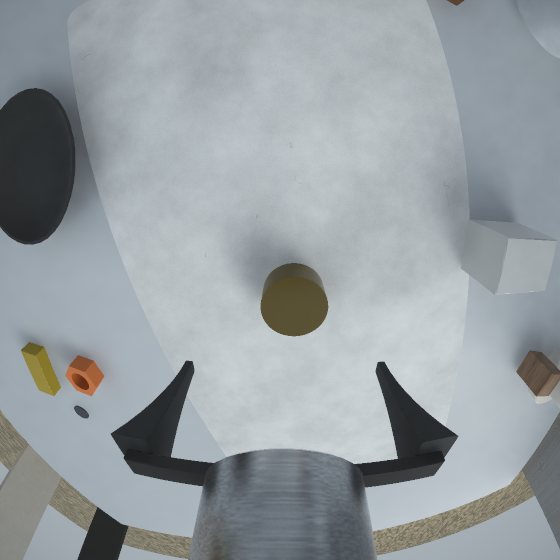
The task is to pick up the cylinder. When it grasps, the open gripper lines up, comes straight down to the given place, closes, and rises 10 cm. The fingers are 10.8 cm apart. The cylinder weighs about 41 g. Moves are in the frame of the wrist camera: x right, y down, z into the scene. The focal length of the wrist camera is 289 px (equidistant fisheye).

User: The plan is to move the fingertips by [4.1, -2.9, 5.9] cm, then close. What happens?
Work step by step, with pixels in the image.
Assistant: Open fingertips: [267, 308] and [402, 307]
Their height above the table: 0.8 cm
Way in: a finger hits the cylinder at [265, 317].
Answer: A finger hits the cylinder on the way in.
